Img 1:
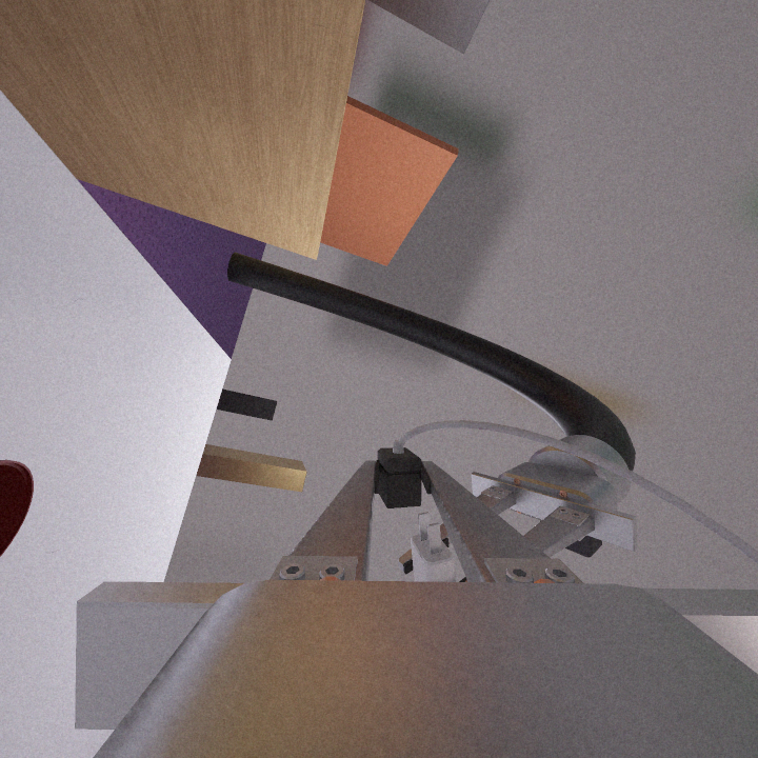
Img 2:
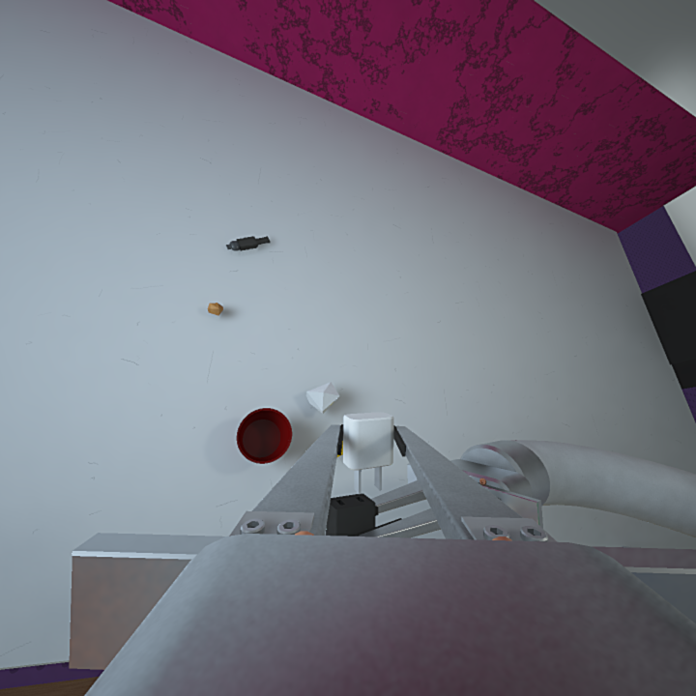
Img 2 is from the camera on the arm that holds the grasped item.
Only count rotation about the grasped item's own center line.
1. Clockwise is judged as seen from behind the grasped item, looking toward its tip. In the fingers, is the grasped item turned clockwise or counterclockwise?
counterclockwise
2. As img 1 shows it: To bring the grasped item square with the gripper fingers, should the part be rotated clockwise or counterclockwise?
counterclockwise
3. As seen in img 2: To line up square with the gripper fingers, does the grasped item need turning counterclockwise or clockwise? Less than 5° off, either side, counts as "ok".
clockwise
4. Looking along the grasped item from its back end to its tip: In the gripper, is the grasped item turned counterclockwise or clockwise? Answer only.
counterclockwise
